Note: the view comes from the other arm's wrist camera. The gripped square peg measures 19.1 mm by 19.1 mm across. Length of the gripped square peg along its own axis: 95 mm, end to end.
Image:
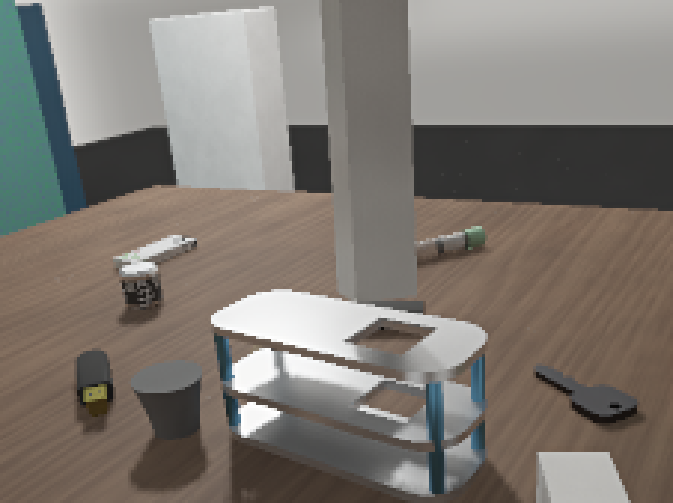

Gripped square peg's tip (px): (376, 293)
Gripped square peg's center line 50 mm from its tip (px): (368, 124)
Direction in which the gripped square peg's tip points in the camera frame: [0.07, 0.96, 0.28]
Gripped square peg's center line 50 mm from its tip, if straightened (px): (365, 126)
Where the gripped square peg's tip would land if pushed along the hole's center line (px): (378, 330)
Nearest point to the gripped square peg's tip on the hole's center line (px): (388, 298)
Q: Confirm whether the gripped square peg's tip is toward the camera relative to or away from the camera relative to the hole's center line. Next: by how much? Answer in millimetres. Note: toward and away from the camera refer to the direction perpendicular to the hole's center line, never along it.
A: Unclear from this view: somewhere between 4.0 mm toward and 7.0 mm away. I'd look again from closer, or from another side.
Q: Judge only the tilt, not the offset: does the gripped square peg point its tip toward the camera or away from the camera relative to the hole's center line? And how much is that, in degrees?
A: Toward, 9 deg
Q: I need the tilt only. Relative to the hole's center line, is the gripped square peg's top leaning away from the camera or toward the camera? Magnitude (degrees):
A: Away, 9 deg
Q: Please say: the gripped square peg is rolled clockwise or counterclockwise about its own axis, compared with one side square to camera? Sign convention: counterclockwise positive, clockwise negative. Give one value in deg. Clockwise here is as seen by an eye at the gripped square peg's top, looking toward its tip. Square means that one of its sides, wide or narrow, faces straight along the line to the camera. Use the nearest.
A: 19
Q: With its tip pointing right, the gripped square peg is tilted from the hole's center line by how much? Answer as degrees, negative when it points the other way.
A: -1
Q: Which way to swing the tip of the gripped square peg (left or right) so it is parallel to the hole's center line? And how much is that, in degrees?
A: Right, 1 deg
